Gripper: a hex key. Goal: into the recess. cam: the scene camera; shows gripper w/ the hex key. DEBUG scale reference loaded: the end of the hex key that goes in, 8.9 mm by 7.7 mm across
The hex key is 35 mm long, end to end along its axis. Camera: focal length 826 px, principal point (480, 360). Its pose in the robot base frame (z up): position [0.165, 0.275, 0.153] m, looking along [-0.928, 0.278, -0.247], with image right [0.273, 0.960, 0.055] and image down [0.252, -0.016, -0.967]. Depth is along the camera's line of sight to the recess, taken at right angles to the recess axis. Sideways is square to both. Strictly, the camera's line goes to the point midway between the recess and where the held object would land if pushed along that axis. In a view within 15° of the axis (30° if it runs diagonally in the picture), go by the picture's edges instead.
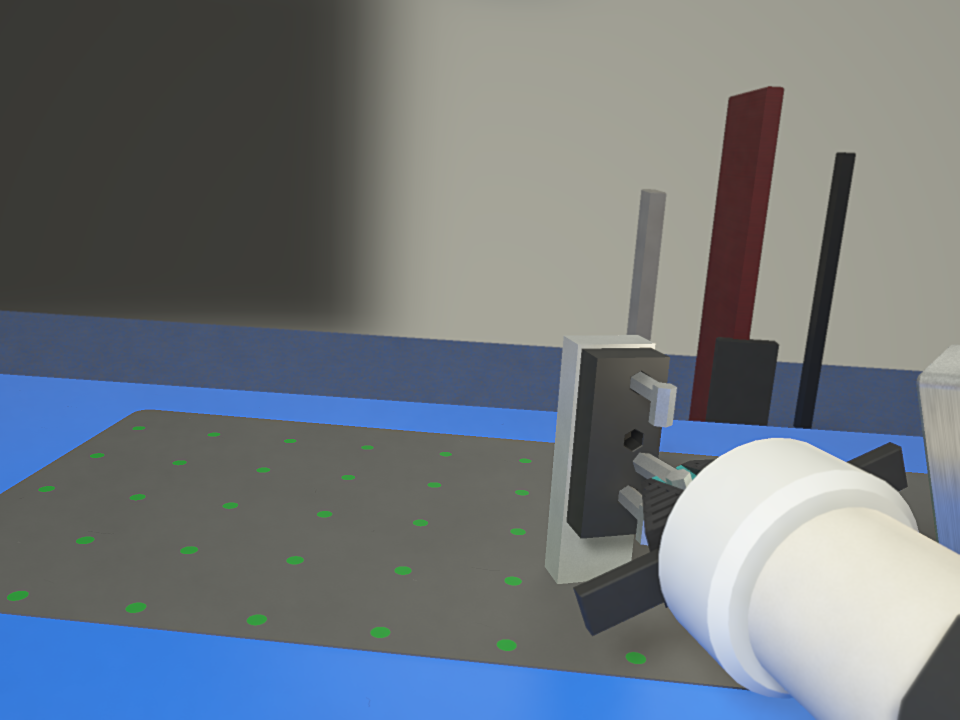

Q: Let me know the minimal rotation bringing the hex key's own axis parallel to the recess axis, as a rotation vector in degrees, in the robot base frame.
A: [0, 5, 0]
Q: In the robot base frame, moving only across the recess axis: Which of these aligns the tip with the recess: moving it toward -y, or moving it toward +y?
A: +y
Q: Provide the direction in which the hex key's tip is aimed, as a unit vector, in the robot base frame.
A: [-1.00, 0.00, -0.09]
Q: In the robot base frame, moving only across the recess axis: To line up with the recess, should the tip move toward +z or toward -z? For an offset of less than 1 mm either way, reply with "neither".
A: +z
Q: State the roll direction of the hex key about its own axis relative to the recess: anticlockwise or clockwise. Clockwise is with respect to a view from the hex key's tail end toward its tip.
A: anticlockwise
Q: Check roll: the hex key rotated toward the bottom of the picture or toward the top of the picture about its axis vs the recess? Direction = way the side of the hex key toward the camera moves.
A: down
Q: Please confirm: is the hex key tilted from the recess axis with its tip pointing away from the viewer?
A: yes
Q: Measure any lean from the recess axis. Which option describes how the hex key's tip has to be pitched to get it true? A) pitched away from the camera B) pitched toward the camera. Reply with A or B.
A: B
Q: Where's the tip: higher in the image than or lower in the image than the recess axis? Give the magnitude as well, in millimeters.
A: 5 mm lower
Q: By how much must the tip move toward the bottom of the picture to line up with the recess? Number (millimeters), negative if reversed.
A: -5
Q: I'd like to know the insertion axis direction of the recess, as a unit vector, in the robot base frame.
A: [-1.00, 0.00, 0.00]
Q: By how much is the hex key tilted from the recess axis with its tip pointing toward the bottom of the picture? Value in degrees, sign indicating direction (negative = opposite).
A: 4
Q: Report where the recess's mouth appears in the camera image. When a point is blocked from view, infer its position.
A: (633, 440)
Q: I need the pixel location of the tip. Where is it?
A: (642, 462)
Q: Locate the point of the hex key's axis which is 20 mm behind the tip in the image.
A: (666, 477)
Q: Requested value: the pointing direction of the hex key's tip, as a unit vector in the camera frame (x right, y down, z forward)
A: [-0.28, -0.17, 0.95]
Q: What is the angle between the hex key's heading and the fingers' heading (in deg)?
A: 4
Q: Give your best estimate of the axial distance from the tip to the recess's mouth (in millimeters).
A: 11
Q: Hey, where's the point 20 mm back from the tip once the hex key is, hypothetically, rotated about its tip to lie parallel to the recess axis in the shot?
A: (666, 481)
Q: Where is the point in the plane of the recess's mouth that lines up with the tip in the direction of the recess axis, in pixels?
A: (630, 452)
